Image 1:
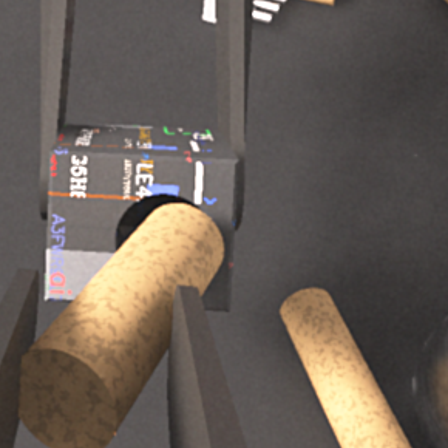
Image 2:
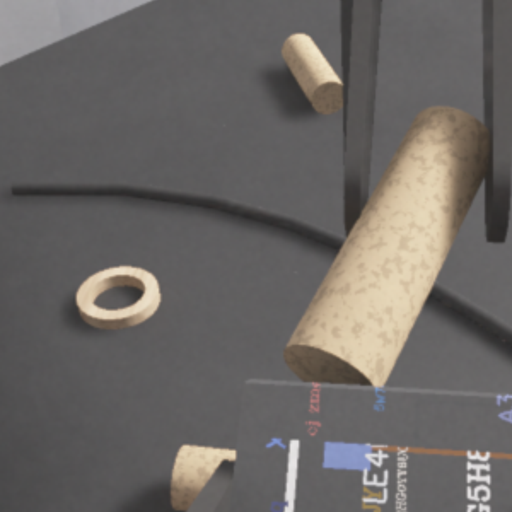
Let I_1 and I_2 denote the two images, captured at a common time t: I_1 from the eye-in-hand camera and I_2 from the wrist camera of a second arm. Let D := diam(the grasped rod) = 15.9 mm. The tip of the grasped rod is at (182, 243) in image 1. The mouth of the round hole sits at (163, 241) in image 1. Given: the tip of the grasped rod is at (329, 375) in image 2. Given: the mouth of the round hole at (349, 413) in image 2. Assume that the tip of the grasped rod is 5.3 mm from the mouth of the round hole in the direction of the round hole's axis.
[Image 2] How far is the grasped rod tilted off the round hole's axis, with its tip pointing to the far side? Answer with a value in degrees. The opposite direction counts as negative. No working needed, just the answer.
-9
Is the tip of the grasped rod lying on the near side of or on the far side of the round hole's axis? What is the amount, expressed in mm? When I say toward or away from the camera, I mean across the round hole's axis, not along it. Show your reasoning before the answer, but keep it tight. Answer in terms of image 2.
Image 2: tip at (329, 375), round hole at (349, 413)
Image 1: tip at (182, 243), round hole at (163, 241)
Let g be the gap along the axis, d the offset away from image 2's camera, and s the offset to the right in image 2
s ≈ -3.4 mm
In image 2 it looks 5.4 mm out along the axis: 0.97 g - 0.24 d = 5.4
In image 1 it looks 0.8 mm out along the axis: 0.3 g + 0.95 d - 0.12 s = 0.8
Solving: g = 5.3 mm, d = -1.2 mm
=> Near side, 1.2 mm
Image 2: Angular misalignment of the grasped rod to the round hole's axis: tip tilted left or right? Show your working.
Tip at (329, 375)
50 mm back along its center line: (449, 146)
If it were straight, that would be at (349, 99)
The difference has a component of 104.6 px right
At about 5.65 px/mm, that's 104.6 / 5.65 = 18.5 mm
Its rear end leans asin(18.5 / 50) = 22° that way, so its tip points left
=> Left
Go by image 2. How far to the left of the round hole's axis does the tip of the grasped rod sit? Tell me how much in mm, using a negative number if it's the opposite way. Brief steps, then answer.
Tip at (329, 375), round hole at (349, 413)
Gap along the axis ≈ 5.3 mm
Pushed straight in, it lands at (327, 409)
Its miss has a component of 22.7 px left
Scale that way ≈ 6.67 px/mm
Offset = 22.7 / 6.67 = 3.4 mm
=> 3.4
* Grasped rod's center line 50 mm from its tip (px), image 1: (67, 395)
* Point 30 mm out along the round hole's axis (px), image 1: (171, 298)
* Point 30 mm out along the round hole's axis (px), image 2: (360, 233)
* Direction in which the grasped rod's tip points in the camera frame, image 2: [-0.44, 0.76, -0.49]
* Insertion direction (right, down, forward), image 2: [-0.08, 0.91, -0.41]
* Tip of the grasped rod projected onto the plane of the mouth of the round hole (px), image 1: (180, 234)
